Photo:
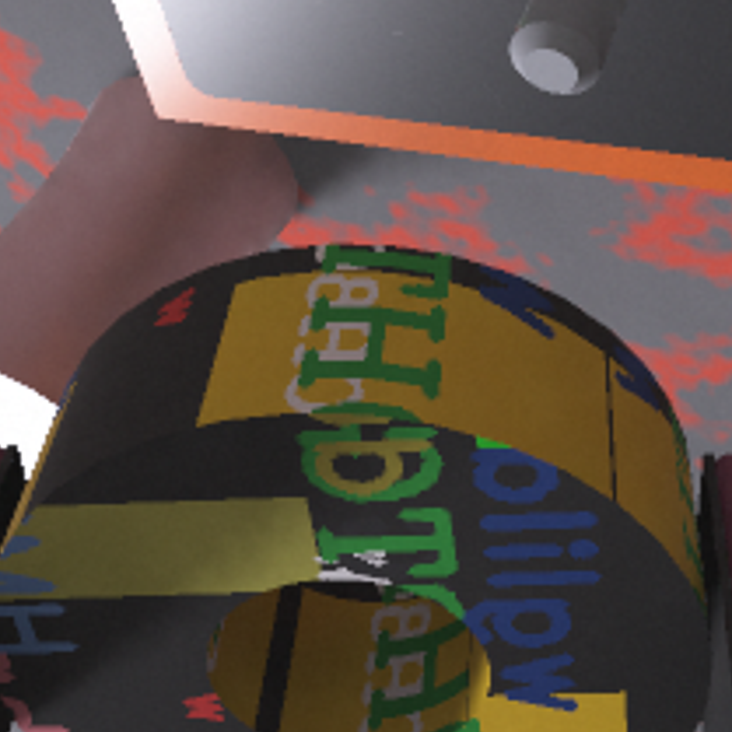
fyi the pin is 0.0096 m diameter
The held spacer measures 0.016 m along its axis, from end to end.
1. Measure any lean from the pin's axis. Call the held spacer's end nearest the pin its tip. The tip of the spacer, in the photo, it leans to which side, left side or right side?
left
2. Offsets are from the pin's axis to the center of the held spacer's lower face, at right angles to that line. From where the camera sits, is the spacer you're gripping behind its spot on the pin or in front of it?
Behind
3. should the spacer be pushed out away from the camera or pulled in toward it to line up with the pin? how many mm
pulled in toward the camera, 6.9 mm
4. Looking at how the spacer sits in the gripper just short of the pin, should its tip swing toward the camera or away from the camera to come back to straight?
Its tip should swing 13° toward the camera.
